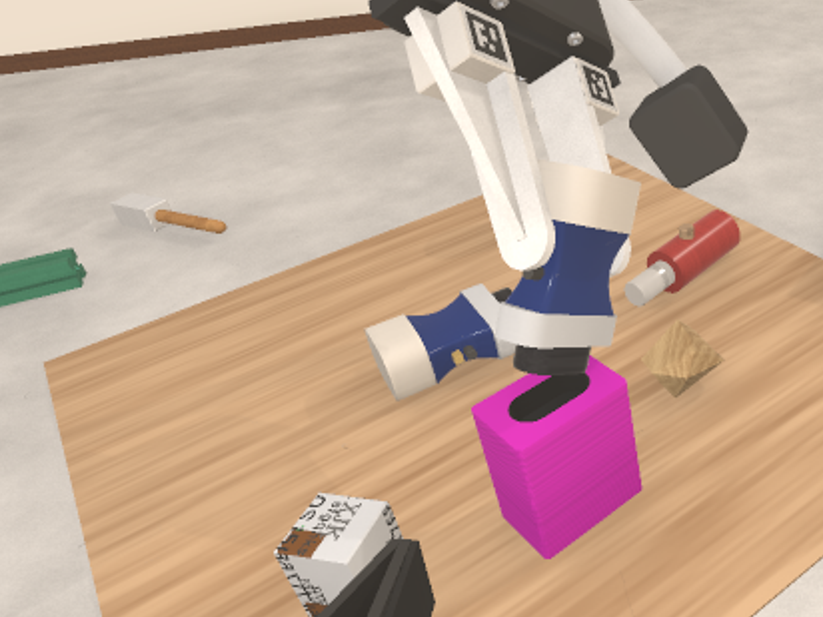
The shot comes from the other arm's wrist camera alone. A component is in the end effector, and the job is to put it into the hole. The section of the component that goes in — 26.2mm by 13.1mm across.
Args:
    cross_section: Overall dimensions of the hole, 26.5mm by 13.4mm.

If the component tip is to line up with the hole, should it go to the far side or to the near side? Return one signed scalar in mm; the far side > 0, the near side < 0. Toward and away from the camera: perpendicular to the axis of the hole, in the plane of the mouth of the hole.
-3
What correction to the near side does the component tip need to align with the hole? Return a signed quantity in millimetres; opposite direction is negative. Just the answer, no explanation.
+3
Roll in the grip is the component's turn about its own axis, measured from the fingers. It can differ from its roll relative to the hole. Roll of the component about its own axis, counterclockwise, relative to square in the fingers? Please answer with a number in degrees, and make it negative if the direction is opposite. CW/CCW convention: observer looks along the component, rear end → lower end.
0
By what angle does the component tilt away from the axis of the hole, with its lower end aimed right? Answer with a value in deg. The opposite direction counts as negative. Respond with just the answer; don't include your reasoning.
-23
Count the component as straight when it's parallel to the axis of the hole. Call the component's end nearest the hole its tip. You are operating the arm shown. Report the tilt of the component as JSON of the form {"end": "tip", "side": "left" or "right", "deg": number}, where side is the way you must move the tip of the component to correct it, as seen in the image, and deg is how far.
{"end": "tip", "side": "right", "deg": 23}
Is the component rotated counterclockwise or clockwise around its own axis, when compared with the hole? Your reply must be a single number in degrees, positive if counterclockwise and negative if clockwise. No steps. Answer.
+13
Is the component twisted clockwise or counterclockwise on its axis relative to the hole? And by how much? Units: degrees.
13 degrees counterclockwise
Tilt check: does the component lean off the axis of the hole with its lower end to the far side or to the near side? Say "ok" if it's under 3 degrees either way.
Near side
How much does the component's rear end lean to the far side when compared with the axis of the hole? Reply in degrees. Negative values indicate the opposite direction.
+26
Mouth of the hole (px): (549, 394)
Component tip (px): (550, 369)
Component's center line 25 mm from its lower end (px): (566, 285)
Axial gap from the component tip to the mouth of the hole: 7 mm
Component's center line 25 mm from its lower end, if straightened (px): (535, 298)
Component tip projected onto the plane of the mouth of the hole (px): (553, 387)
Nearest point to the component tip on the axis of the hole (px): (545, 376)
